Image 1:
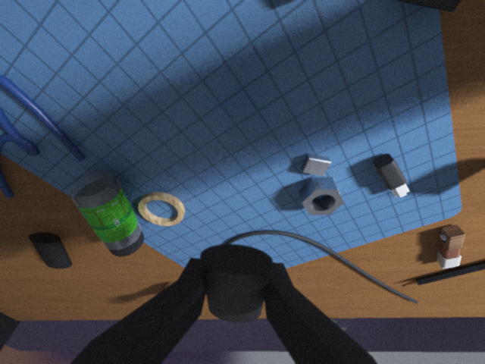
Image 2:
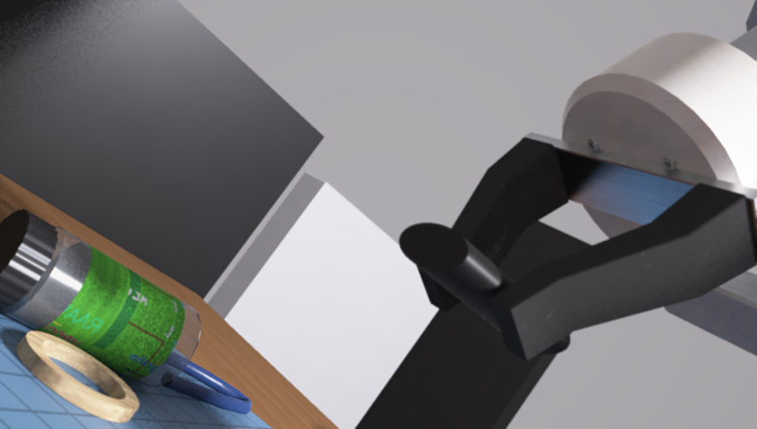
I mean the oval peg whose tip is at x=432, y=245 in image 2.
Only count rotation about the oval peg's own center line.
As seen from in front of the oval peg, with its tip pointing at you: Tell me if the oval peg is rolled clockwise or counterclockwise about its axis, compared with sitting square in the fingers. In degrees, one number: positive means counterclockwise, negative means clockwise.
3

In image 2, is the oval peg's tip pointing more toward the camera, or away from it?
Toward

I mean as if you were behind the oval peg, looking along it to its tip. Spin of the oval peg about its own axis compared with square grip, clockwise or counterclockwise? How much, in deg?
Clockwise, 3°
